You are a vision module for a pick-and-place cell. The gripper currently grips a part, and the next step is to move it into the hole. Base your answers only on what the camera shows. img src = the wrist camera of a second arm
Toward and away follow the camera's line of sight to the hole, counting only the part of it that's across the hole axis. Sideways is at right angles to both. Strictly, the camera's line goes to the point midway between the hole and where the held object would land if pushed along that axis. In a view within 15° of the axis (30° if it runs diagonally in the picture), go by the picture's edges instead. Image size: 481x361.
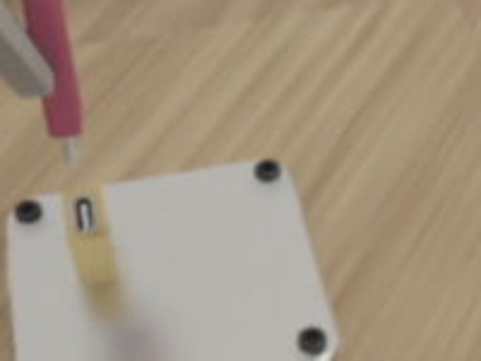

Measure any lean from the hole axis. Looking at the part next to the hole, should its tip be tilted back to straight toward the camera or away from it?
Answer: Its tip should be tilted back away from the camera.
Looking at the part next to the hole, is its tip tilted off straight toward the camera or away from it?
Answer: Its tip is tilted off toward the camera.
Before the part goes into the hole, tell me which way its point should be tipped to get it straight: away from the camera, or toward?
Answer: Away
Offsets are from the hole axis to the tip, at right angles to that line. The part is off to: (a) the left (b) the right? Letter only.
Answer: b
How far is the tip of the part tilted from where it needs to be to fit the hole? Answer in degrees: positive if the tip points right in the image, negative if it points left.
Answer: -4°
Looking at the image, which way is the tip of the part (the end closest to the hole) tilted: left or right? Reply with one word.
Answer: left
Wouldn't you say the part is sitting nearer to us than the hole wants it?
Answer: No
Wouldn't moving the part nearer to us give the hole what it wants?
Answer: Yes
